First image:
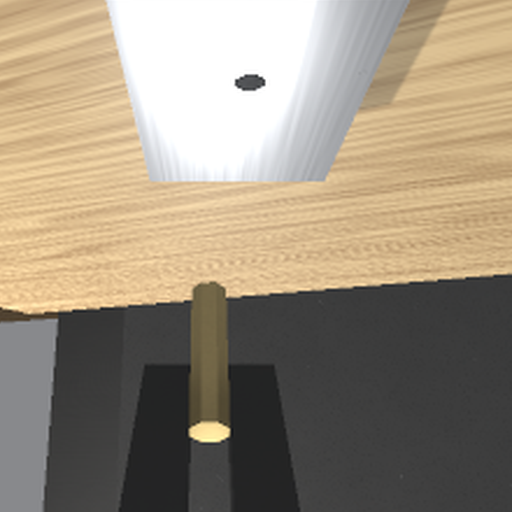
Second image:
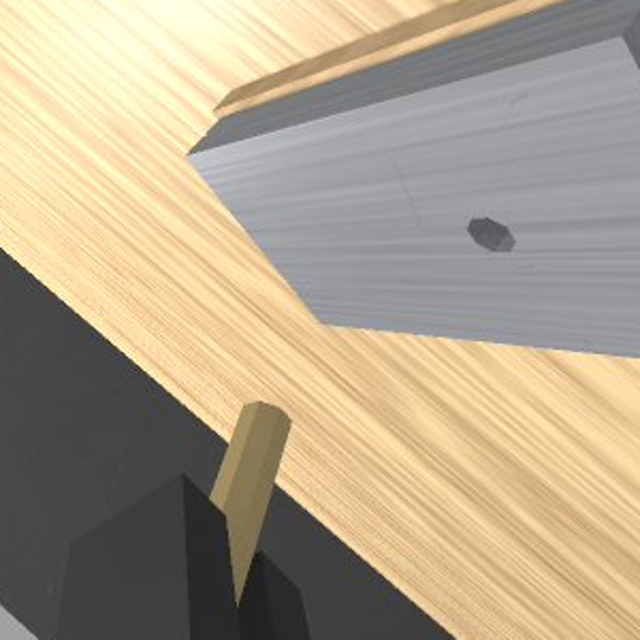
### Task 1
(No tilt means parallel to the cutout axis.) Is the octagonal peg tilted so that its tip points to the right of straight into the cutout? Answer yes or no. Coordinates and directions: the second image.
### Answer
no
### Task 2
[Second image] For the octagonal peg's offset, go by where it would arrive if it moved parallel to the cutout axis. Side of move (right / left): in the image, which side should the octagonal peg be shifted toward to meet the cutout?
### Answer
Right
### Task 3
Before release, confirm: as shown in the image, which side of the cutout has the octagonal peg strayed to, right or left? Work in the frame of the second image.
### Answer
Left
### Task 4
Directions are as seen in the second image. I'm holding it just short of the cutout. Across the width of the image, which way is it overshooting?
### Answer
To the left.
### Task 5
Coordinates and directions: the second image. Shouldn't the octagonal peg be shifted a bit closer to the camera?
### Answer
No
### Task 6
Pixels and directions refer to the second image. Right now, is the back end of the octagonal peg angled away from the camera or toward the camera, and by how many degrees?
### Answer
Toward the camera, 22 degrees
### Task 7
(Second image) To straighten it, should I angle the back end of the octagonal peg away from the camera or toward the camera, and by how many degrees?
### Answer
Away from the camera, 22 degrees
